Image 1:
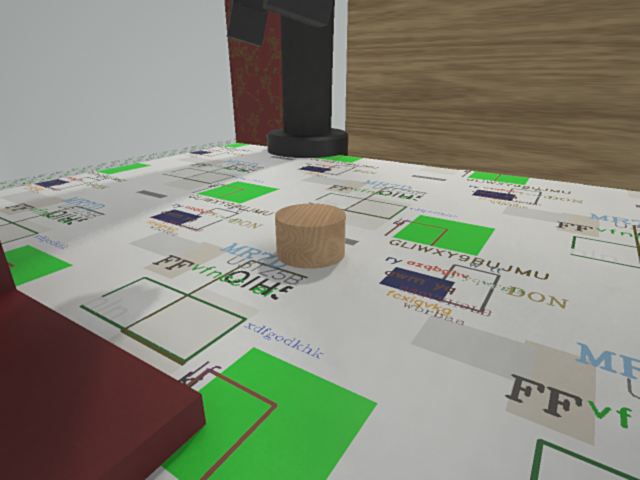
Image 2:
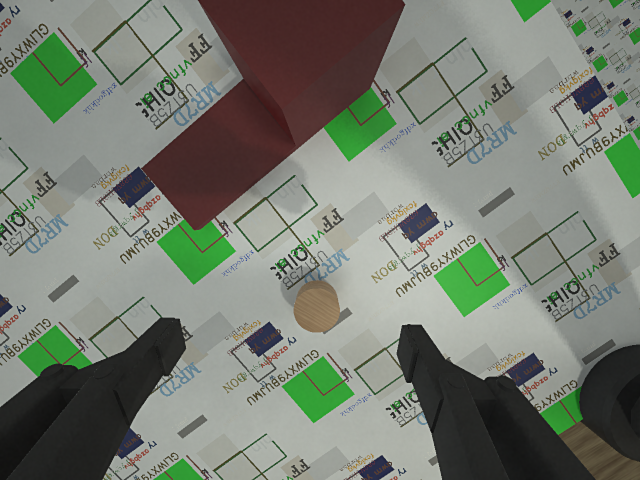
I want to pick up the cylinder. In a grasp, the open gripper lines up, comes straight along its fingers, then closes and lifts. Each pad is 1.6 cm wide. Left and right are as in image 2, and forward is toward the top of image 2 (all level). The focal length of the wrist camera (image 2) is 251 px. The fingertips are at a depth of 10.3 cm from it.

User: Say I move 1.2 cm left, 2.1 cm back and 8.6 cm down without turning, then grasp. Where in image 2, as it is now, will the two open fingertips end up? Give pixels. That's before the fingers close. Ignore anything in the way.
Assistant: (230, 303) and (346, 306)

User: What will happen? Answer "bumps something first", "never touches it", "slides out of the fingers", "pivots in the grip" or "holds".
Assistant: holds

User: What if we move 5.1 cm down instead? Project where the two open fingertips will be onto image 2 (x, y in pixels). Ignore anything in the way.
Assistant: (228, 292) and (372, 296)

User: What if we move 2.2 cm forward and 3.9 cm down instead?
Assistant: (219, 261) and (378, 266)

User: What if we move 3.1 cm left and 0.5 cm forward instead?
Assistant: (106, 320) and (323, 326)

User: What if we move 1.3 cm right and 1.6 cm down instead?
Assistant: (229, 316) and (415, 321)
